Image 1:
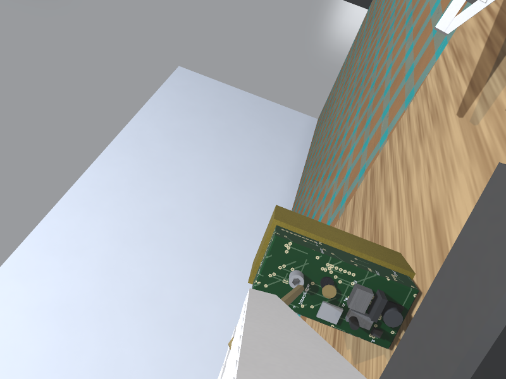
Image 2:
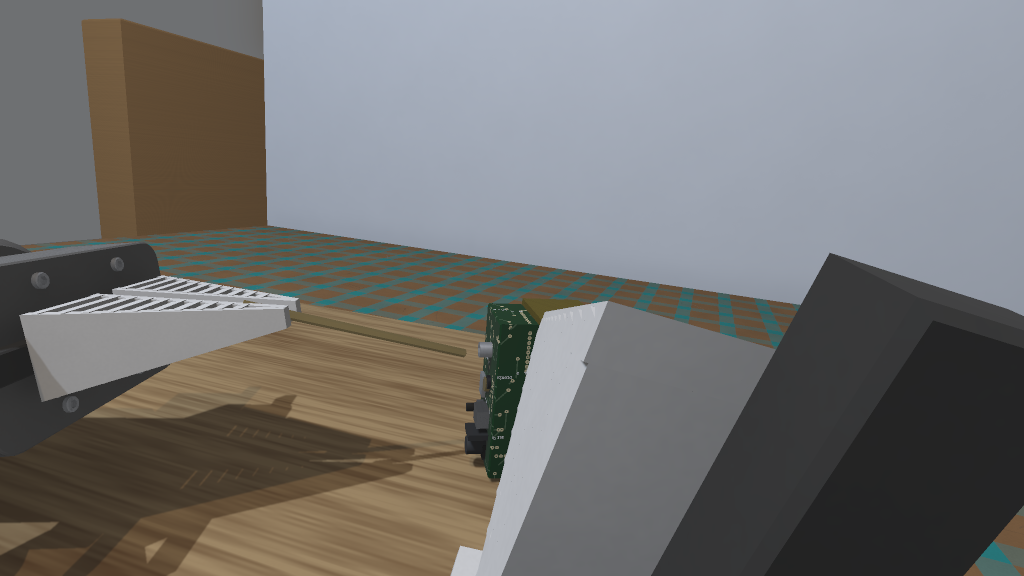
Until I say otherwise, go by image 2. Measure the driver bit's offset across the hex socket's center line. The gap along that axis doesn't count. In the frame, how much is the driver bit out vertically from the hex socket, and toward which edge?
1.6 mm, toward the bottom edge

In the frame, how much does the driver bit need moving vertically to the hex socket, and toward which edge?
1.6 mm, toward the top edge

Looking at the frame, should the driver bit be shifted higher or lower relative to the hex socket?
Higher

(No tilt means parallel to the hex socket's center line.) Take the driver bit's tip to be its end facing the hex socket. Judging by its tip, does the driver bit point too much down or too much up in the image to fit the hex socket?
down

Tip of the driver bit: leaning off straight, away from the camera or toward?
Away
